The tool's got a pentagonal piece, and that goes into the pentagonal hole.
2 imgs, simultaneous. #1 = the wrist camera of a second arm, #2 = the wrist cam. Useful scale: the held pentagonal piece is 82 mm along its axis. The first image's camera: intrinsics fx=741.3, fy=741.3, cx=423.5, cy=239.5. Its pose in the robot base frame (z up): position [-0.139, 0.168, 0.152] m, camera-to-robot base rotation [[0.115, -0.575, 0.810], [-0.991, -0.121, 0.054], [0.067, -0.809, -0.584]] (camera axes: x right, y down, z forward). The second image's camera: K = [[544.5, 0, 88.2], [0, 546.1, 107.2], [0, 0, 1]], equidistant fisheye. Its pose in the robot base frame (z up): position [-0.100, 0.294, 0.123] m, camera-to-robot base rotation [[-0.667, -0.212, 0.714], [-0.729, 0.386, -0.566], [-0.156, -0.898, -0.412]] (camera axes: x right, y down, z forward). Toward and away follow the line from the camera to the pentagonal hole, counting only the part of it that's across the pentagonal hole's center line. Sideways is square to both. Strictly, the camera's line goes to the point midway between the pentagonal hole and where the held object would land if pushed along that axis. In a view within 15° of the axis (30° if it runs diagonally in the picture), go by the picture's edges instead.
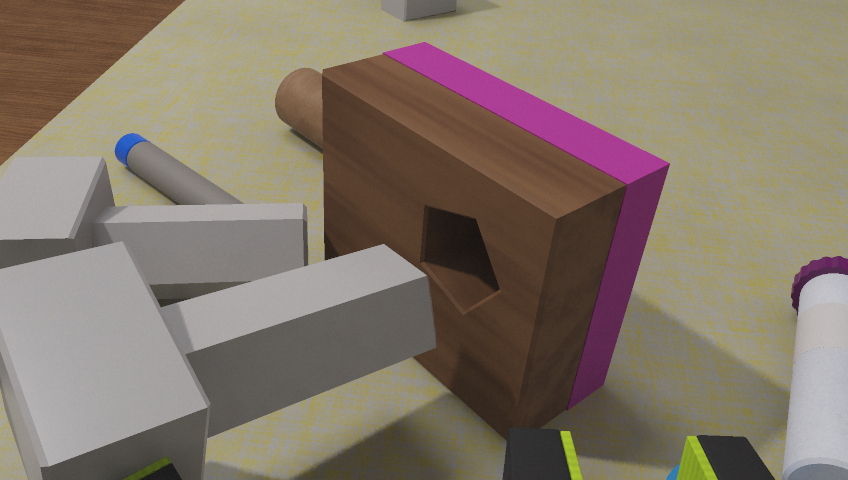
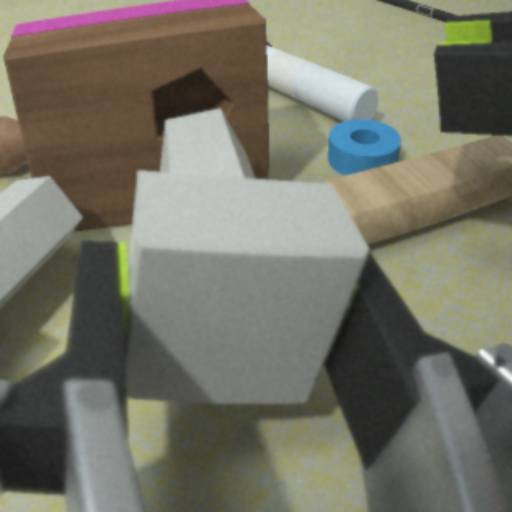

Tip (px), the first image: (406, 301)
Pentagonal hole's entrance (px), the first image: (455, 259)
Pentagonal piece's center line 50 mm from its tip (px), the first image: (200, 371)
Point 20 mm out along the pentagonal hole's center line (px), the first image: (390, 290)
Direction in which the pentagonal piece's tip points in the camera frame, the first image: [0.80, -0.23, 0.55]
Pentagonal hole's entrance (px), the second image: (190, 110)
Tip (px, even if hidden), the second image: (199, 147)
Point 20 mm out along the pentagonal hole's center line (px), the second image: (201, 138)
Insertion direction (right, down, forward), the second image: [0.01, -0.42, 0.91]
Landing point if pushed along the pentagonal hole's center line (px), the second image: (192, 125)
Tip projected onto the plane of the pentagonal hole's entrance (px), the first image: (453, 277)
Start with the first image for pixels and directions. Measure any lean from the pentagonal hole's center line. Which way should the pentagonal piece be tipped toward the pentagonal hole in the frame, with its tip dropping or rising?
rising
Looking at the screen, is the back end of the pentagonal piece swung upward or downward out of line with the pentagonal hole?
upward
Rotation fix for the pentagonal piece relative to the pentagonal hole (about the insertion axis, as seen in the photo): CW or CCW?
CCW
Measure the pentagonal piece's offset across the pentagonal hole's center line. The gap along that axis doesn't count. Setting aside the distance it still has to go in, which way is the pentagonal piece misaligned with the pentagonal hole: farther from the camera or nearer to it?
Farther
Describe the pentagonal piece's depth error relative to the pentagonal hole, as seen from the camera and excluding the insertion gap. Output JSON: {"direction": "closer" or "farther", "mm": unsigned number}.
{"direction": "farther", "mm": 4.1}
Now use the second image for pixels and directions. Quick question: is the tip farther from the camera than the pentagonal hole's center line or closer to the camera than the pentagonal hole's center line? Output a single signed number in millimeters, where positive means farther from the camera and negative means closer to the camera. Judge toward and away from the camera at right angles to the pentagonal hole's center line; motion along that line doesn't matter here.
5.5
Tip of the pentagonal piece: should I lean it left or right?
Left.
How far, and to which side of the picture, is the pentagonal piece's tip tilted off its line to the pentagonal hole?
3° to the right
